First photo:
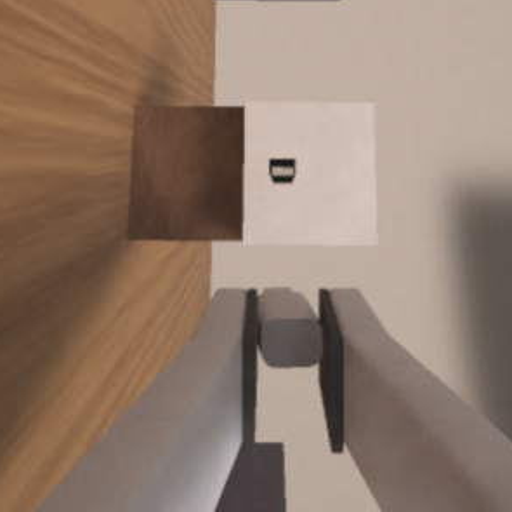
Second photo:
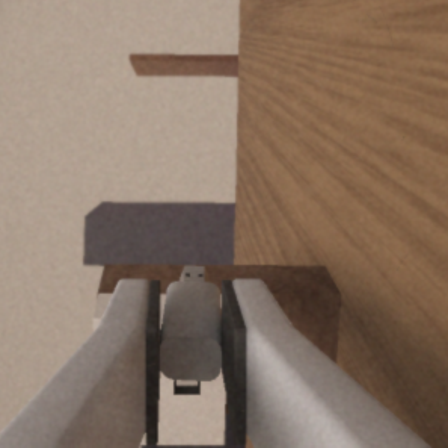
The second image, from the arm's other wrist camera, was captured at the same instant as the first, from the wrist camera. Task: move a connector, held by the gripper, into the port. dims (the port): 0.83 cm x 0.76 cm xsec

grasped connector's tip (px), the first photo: [277, 300]
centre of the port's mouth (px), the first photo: [282, 171]
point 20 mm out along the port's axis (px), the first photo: [284, 169]
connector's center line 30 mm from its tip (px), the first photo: [288, 333]
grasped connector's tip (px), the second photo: [194, 277]
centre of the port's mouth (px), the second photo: [187, 384]
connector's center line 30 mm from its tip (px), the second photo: [191, 341]
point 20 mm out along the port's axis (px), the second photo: [189, 438]
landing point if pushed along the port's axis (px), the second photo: [194, 271]
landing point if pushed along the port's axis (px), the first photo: [276, 298]
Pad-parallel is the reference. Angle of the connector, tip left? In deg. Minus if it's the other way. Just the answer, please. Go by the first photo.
+4
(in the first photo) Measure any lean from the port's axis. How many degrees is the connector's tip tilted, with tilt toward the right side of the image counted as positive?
-4°
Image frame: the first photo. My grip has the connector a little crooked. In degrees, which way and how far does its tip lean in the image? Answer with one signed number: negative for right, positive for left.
4°
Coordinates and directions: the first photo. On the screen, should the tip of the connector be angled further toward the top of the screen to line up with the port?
No
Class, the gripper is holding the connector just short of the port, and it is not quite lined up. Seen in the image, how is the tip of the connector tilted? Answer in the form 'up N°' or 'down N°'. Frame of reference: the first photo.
up 2°
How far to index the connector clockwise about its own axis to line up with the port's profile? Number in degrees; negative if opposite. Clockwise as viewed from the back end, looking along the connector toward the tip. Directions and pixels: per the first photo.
0
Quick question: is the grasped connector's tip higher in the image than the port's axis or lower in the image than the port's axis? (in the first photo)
lower
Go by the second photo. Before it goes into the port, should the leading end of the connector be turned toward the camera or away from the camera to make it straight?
toward
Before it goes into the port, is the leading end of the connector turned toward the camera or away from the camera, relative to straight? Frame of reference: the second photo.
away
